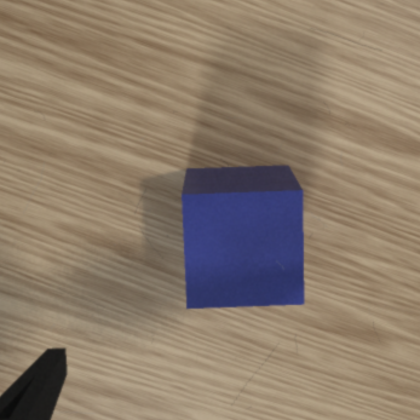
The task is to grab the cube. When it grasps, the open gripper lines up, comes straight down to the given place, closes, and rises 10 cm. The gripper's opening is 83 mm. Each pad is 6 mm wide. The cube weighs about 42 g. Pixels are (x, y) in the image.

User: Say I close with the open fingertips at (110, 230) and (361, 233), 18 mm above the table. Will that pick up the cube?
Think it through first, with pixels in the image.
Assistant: Way in: clear.
The fingers overlap it by 18 mm from their tips.
Width at the pads: 35 mm
Once gripped, the pads press on it head-on.
Weight: about 42 g
Center of mass: (241, 231), 1 mm horizontally from the middle of where it's gripped
The pads can hold that.
Answer: Yes.
